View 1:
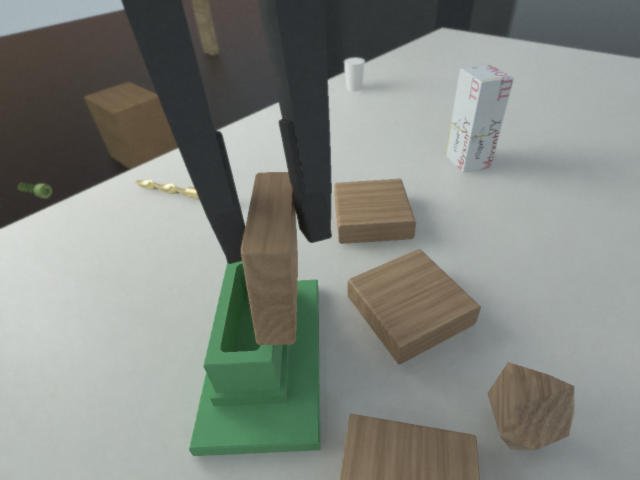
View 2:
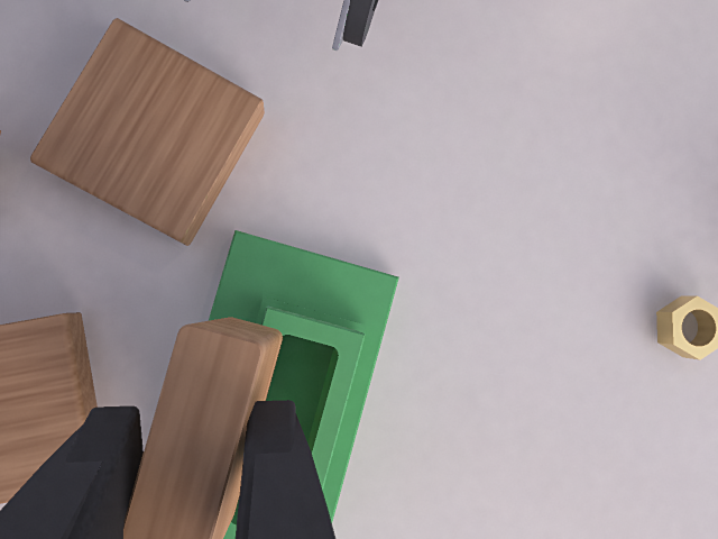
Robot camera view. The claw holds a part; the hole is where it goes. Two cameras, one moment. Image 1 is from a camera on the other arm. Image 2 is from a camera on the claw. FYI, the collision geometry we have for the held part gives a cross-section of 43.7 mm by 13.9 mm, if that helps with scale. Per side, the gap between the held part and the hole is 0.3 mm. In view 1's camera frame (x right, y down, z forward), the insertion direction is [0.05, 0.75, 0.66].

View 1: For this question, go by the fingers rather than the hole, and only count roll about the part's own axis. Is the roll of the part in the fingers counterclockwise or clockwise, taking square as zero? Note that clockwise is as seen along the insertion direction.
clockwise

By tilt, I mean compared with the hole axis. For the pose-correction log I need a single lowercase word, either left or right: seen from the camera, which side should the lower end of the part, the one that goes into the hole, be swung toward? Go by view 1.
right

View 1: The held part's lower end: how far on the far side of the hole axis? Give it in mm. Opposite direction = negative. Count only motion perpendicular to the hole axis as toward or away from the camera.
-4.4

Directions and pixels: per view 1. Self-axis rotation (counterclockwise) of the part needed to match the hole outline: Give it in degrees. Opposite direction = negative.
-1

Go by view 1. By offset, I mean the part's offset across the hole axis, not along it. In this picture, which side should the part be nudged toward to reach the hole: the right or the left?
It should be nudged toward the left.

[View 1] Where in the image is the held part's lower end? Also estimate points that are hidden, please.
(279, 297)

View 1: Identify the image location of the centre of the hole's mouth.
(247, 302)

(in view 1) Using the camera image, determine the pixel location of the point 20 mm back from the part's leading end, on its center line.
(275, 260)

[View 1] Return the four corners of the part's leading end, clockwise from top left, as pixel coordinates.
(265, 259), (298, 258), (295, 344), (255, 345)

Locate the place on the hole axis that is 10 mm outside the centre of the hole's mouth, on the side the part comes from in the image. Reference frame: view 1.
(242, 285)

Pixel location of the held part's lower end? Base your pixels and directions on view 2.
(228, 418)

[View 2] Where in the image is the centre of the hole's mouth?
(284, 434)

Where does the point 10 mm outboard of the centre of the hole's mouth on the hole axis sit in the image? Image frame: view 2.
(284, 443)

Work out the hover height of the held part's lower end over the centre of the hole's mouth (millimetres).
3.2

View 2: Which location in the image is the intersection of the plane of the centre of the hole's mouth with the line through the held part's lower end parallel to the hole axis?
(229, 415)

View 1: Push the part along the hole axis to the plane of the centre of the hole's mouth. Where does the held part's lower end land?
(280, 302)
